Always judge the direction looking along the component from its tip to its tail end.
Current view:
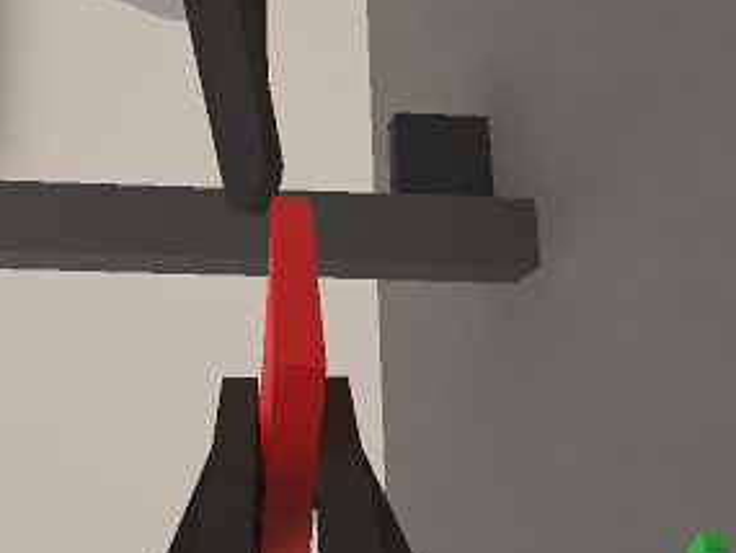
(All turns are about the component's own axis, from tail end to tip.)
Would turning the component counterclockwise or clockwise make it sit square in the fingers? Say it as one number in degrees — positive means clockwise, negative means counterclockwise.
5
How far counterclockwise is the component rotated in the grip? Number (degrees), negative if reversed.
5
